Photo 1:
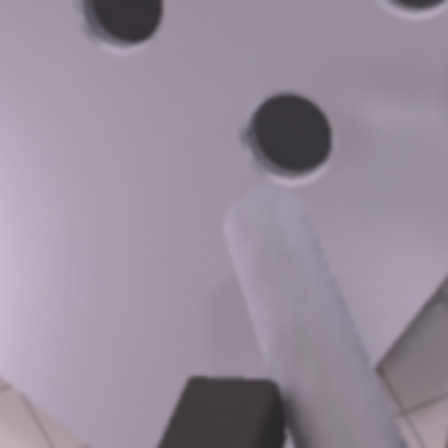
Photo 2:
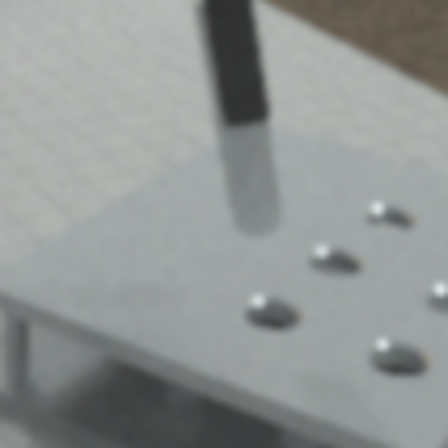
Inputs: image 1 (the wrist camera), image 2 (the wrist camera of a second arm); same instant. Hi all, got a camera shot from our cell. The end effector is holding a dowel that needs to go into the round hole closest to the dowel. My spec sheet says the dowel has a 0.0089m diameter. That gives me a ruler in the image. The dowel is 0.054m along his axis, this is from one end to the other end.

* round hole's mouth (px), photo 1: (288, 137)
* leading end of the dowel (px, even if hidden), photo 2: (257, 219)
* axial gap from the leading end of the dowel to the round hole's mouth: 20.2 mm
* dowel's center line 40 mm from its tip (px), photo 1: (348, 442)
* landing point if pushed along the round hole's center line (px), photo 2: (249, 318)
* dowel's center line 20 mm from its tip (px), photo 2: (245, 142)
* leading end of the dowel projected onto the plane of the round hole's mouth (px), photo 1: (306, 175)
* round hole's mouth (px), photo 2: (272, 313)

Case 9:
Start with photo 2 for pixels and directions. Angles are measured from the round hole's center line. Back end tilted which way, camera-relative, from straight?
Toward the camera.

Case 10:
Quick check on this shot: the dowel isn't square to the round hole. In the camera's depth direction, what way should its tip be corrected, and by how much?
Toward the camera, 24°
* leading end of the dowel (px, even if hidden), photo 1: (265, 222)

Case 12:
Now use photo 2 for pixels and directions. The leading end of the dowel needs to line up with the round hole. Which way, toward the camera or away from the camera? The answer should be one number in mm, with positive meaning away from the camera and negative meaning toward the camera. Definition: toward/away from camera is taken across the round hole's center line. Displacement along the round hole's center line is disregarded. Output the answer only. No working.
2.7

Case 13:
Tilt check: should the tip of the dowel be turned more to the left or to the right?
left

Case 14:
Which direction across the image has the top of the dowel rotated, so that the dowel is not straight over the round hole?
Left
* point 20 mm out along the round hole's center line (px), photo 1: (246, 180)
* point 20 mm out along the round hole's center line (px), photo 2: (280, 215)

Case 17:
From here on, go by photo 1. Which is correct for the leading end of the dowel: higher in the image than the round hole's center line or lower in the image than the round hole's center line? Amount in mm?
lower, 4.4 mm

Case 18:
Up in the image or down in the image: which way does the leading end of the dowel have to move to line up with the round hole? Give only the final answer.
up
